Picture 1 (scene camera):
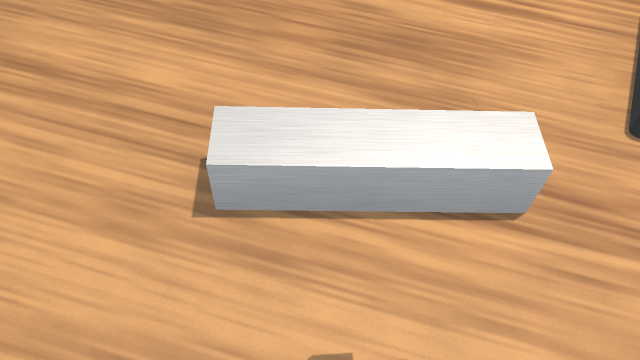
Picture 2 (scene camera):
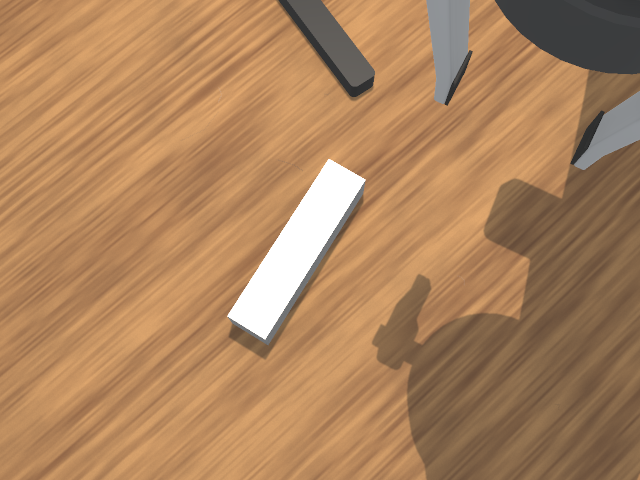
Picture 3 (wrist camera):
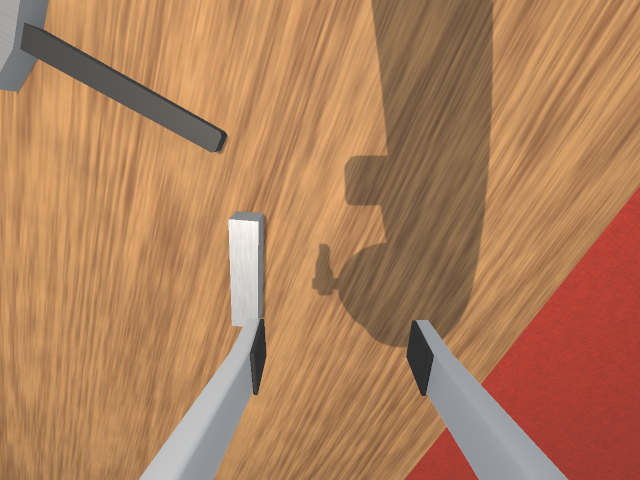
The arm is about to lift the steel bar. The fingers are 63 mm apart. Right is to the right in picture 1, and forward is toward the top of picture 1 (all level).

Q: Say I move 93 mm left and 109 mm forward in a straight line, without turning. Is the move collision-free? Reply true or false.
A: true
